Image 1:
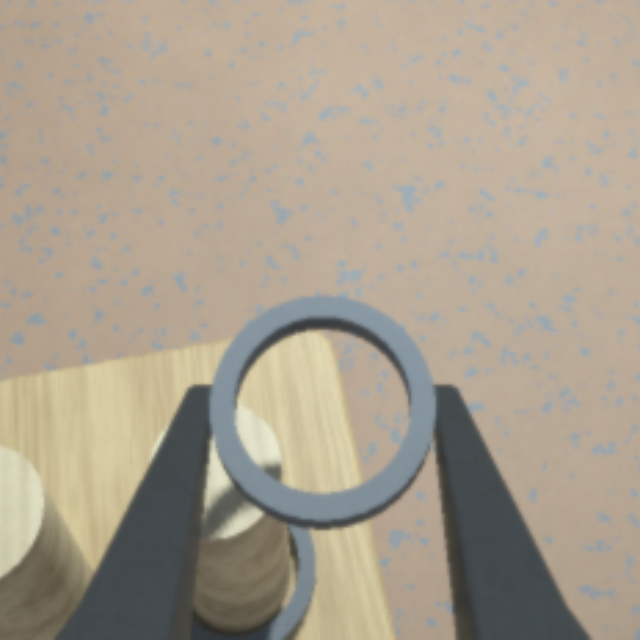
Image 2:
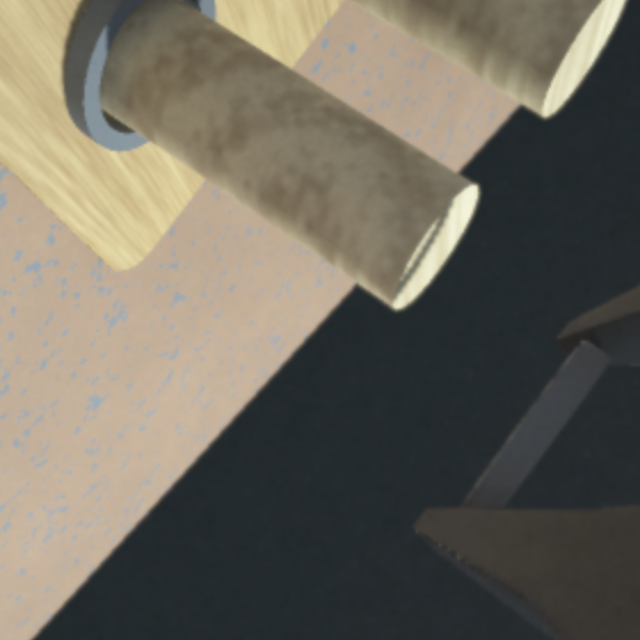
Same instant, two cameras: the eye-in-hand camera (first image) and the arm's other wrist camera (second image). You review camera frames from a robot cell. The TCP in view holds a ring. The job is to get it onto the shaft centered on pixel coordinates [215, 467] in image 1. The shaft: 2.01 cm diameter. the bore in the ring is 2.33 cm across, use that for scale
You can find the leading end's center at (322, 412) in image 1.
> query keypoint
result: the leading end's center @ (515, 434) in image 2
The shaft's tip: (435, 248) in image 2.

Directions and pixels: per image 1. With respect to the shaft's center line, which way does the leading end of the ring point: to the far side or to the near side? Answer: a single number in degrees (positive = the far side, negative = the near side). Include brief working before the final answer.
If it were straight, the ring would be seen about 21° from end-on
It's seen about 21° from end-on
Its back end leans 21 - 21 = 0°
So: 0
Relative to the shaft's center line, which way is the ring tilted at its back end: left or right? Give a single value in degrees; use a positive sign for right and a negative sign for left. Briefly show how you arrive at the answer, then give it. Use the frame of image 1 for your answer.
Leading end at (322, 412)
10 mm back along its center line: (322, 382)
If it were straight, that would be at (322, 382)
The difference has a component of 0.5 px left
At about 7.85 px/mm, that's 0.5 / 7.85 = 0.1 mm
Its back end leans asin(0.1 / 10) = 1° that way, so its leading end points right
So: -1
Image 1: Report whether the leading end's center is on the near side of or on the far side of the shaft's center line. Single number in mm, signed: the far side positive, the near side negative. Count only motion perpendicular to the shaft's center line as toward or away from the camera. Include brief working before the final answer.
Image 1: leading end at (322, 412), shaft at (215, 467)
Image 2: leading end at (515, 434), shaft at (435, 248)
Let g be the gap along the axis, d the offset away from image 1's camera, and s the offset to the right in image 1
s ≈ 16.0 mm
In image 1 it looks 2.8 mm out along the axis: 0.33 g + 0.94 d - 0.13 s = 2.8
In image 2 it looks 21.9 mm out along the axis: 0.98 g + 0.2 d - 0.07 s = 21.9
Solving: g = 24.2 mm, d = -3.3 mm
So: -3.3
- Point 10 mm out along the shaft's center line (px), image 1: (209, 444)
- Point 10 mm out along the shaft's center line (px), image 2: (495, 287)
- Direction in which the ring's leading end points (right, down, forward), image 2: [-0.79, -0.58, 0.21]
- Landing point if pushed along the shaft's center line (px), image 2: (366, 331)
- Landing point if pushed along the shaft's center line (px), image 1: (323, 473)
